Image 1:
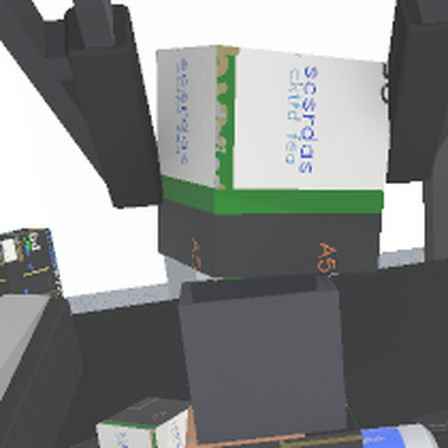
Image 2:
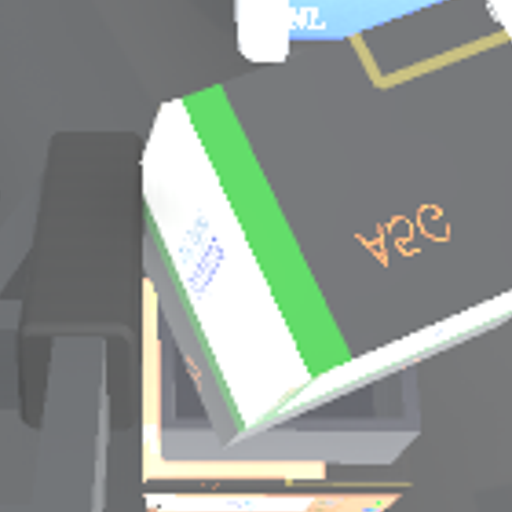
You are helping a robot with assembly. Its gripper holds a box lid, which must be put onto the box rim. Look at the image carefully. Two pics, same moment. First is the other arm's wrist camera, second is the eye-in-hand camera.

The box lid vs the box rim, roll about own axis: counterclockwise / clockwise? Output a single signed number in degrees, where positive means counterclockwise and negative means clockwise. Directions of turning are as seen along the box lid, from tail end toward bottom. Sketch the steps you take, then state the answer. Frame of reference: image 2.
Across its bottom, its midline runs from x=256, y=165 to x=362, y=386
Matched to the box rim, that would run from x=301, y=157 to x=314, y=395
So it's rolled about 24° counterclockwise
Final answer: 24
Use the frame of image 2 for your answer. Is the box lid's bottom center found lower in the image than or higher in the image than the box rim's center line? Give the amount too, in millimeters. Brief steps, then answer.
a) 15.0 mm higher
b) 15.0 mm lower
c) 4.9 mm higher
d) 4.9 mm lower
Bottom at x=307, y=272, box rim at x=284, y=332
Gap along the axis ≈ 2.4 mm
Pushed straight on, it lands at x=305, y=278
Its miss has a component of 53.3 px up in the image
Scale that way ≈ 10.85 px/mm
Offset = 53.3 / 10.85 = 4.9 mm
Final answer: c
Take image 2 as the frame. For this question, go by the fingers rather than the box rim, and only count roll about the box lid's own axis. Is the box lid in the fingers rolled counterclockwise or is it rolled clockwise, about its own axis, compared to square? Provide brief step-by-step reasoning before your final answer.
Across its bottom, its midline runs from x=256, y=165 to x=362, y=386
Square in the fingers, that would run from x=301, y=157 to x=314, y=395
So it's rolled about 24° counterclockwise
Final answer: Counterclockwise
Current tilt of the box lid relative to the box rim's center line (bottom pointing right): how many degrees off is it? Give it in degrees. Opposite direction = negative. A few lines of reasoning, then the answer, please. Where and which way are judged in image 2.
Bottom at x=307, y=272
20 mm back along its center line: x=360, y=210
If it were straight, that would be at x=326, y=210
The difference has a component of 33.9 px right
At about 12.57 px/mm, that's 33.9 / 12.57 = 2.7 mm
Its tail end leans asin(2.7 / 20) = 8° that way, so its bottom points left
Final answer: -8
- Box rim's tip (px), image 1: x=255, y=286
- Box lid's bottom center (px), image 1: x=266, y=263
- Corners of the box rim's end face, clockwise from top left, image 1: x=181, y=282, x=323, y=268, x=338, y=290, x=178, y=306
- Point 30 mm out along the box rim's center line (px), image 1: x=234, y=74
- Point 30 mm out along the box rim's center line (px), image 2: x=309, y=246
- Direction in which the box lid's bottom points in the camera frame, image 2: [-0.08, 0.46, 0.89]
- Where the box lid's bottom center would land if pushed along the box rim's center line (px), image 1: x=267, y=278
